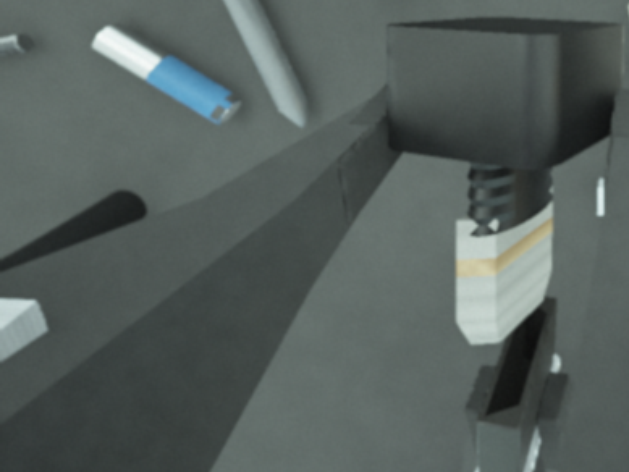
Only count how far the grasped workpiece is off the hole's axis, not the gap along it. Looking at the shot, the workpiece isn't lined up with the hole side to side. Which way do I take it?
Right
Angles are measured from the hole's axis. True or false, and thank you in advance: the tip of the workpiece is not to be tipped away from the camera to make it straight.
False
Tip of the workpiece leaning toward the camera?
Yes
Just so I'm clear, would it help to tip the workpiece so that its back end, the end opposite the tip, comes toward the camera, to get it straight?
Yes
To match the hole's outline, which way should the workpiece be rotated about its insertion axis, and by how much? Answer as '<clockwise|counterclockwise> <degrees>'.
counterclockwise 14.3
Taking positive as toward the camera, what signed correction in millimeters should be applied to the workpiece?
-1.7 mm
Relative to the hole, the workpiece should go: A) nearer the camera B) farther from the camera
B
